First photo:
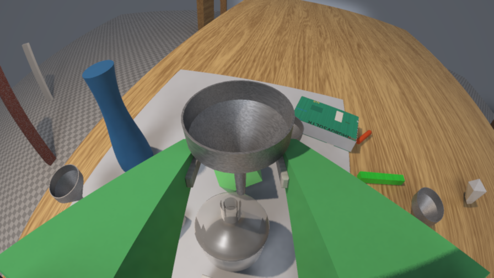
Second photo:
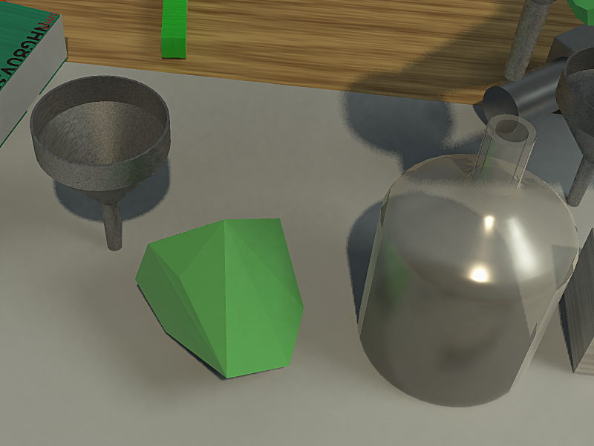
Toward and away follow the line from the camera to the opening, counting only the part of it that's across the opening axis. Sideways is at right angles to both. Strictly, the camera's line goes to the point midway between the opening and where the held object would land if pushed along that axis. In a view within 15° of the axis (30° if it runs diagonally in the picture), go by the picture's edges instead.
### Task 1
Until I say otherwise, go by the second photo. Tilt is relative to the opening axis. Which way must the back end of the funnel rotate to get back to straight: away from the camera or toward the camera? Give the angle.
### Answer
Away from the camera, 2°
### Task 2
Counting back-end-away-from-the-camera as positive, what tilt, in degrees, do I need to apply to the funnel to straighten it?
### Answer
2 degrees
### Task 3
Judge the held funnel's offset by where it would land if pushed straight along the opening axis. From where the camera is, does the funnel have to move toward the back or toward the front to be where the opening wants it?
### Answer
front
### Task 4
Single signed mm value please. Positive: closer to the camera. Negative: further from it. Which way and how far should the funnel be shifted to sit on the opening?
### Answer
4.6
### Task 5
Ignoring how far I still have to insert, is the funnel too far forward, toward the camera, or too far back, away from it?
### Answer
It's too far back.
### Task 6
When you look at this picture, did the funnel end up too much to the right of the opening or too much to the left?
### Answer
left
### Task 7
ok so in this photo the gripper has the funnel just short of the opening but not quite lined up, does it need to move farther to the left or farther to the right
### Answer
farther to the right
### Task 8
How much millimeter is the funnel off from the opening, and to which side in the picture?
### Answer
4.0 mm to the left
